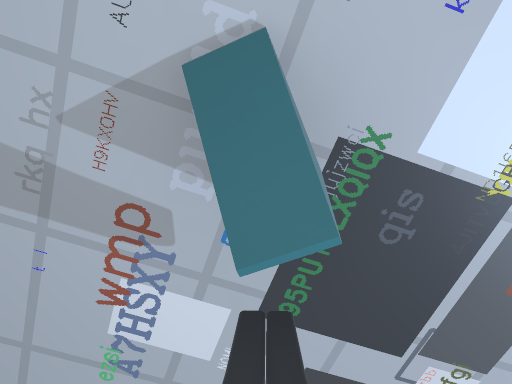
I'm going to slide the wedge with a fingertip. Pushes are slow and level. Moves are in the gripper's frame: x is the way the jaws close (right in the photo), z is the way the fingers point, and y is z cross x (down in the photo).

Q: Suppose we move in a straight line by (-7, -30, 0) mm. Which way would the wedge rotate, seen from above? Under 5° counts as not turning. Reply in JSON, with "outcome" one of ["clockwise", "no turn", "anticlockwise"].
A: {"outcome": "clockwise"}
